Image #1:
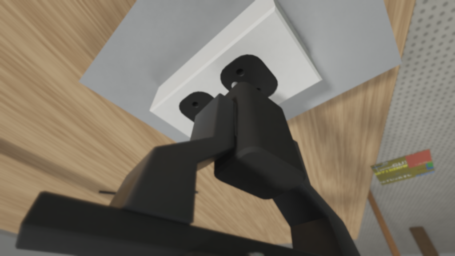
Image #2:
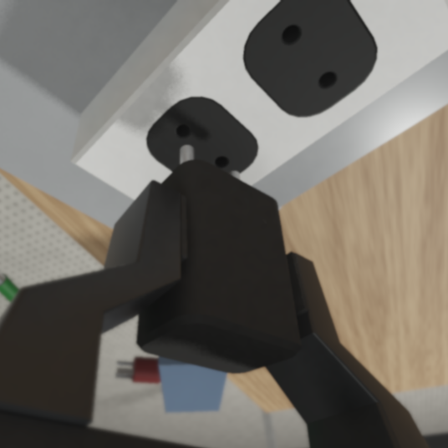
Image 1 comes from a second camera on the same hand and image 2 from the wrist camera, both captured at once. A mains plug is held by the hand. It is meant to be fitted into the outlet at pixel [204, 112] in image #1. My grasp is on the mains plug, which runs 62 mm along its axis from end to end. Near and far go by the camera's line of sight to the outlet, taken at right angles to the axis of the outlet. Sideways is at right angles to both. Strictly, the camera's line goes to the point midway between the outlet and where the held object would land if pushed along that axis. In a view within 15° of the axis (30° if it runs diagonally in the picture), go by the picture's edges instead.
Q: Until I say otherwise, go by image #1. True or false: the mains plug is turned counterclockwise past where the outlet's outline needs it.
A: True
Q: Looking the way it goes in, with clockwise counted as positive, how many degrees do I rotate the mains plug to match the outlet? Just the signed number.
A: +9
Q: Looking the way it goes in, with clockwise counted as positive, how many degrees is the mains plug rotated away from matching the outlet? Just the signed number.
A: -9
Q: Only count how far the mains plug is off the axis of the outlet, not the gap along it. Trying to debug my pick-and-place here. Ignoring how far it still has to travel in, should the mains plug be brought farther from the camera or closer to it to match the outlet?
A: Farther
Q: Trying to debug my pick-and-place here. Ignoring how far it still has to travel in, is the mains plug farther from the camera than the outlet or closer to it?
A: Closer
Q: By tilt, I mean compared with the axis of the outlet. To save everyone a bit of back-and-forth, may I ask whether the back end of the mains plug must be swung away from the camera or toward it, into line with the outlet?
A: Away
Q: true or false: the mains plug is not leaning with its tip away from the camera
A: false
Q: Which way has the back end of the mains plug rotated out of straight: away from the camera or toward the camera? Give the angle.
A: Toward the camera, 4°
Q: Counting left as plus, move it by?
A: 28 mm
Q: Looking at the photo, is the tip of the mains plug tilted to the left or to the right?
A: To the left.
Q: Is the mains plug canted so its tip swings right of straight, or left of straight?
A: Left
